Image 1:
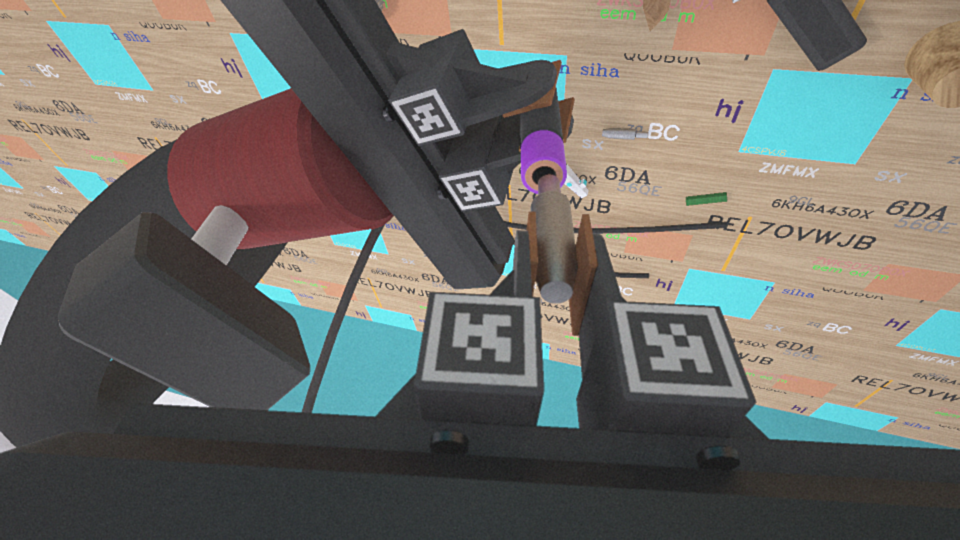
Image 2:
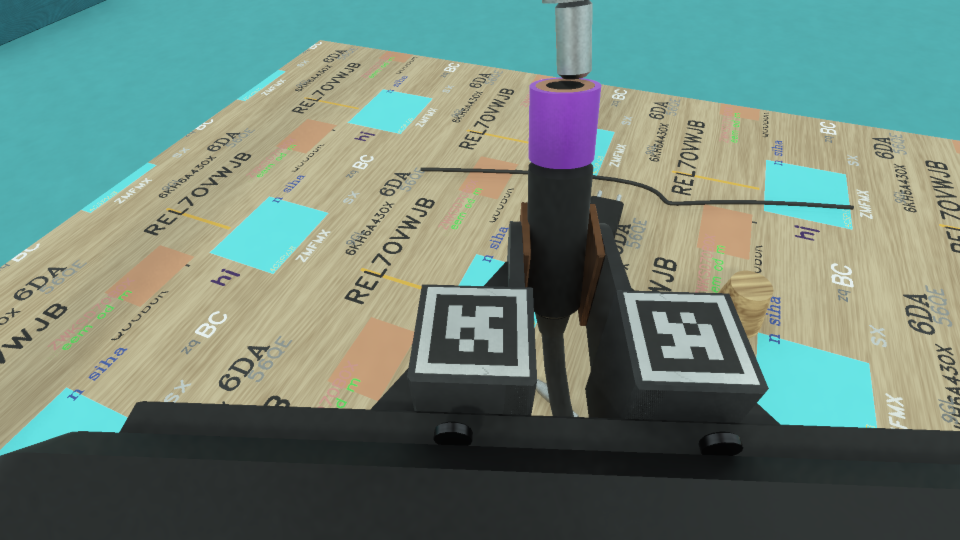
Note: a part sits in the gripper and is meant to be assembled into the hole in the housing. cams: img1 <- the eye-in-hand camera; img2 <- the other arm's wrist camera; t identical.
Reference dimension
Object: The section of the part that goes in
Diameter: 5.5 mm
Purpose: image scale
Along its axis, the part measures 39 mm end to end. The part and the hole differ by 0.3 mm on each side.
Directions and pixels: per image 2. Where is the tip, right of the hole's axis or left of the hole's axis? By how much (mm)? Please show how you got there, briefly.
Tip at (574, 76), hole at (565, 85)
Gap along the axis ≈ 1.1 mm
Pushed straight in, it lands at (573, 84)
Its miss has a component of 8.8 px right
Scale that way ≈ 6.27 px/mm
Offset = 8.8 / 6.27 = 1.4 mm
=> Right, 1.4 mm
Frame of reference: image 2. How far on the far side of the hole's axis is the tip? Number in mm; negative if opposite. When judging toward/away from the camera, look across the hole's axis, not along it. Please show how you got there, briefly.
Image 2: tip at (574, 76), hole at (565, 85)
Image 1: tip at (548, 182), hole at (544, 176)
Let g be the gap along the axis, d the offset away from image 2's camera, and s the offset to the right in image 2
s ≈ 1.4 mm
In image 2 it looks 1.3 mm out along the axis: 0.98 g + 0.22 d = 1.3
In image 1 it looks 1.1 mm across the axis (right is positive): 0.99 d + 0.16 s = 1.1
Solving: g = 1.1 mm, d = 0.9 mm
=> +0.9
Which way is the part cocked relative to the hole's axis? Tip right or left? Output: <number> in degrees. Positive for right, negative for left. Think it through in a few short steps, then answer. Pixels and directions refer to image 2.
Tip at (574, 76)
10 mm back along its center line: (573, 6)
If it were straight, that would be at (578, 6)
The difference has a component of 5.3 px left
At about 6.79 px/mm, that's 5.3 / 6.79 = 0.8 mm
Its rear end leans asin(0.8 / 10) = 5° that way, so its tip points right
=> +5
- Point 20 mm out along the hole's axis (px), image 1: (547, 229)
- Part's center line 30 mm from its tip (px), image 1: (554, 261)
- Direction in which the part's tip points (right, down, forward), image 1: [0.07, -0.67, 0.74]
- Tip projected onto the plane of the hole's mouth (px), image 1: (548, 179)
